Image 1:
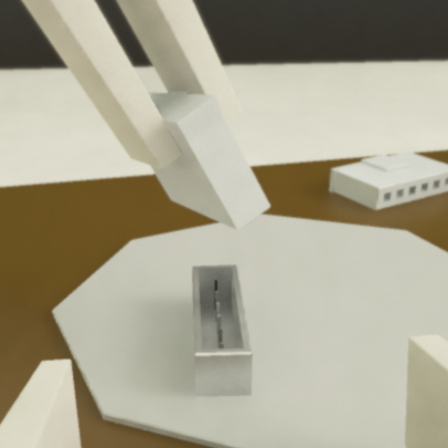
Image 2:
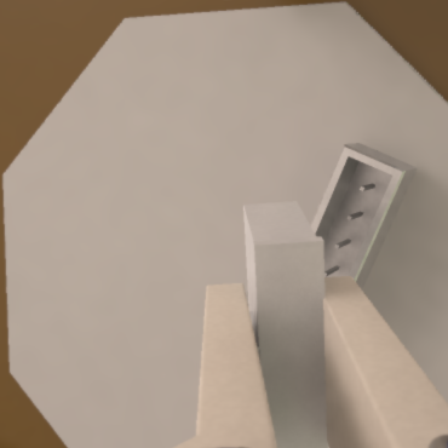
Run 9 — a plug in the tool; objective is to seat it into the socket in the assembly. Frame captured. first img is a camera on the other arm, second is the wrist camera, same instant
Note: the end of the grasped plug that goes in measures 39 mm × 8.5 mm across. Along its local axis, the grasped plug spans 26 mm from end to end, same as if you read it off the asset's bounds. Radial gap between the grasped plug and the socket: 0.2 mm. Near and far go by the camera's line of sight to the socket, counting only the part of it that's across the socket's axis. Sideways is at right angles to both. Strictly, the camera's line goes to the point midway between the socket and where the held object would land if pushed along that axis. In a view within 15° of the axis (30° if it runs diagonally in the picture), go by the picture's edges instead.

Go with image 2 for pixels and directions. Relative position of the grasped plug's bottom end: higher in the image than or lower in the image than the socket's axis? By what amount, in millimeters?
lower, 4 mm

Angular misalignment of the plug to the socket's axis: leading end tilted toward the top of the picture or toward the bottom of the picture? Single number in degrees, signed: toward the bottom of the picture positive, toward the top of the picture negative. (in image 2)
-21

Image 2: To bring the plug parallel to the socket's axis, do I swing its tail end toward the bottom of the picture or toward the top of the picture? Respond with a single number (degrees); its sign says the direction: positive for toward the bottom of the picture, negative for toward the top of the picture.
-21

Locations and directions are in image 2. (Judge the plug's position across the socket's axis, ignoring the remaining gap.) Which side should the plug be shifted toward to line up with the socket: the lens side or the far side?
the lens side

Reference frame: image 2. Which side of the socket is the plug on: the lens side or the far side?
the far side

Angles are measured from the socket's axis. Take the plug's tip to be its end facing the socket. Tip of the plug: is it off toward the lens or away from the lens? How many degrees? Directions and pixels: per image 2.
Away from the lens, 18°

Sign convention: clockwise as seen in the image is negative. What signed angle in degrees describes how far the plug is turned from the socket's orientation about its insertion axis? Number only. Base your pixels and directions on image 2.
24

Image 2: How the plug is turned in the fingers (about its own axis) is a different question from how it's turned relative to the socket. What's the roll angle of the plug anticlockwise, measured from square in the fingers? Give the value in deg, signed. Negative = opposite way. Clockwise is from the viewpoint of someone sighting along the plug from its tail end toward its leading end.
0
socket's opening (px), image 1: (218, 303)
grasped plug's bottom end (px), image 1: (215, 203)
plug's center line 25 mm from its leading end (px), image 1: (161, 108)
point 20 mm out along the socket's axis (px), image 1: (217, 226)
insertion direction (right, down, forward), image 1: [0.05, 0.86, 0.50]
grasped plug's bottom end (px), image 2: (274, 316)
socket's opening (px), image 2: (328, 261)
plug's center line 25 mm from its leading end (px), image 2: (293, 382)
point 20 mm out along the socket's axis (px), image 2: (293, 279)
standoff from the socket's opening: 23 mm
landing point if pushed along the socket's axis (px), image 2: (316, 291)
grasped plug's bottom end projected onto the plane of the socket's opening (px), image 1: (216, 291)

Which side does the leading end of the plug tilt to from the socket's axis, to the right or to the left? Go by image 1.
right

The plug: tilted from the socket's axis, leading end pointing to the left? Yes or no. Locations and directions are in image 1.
no
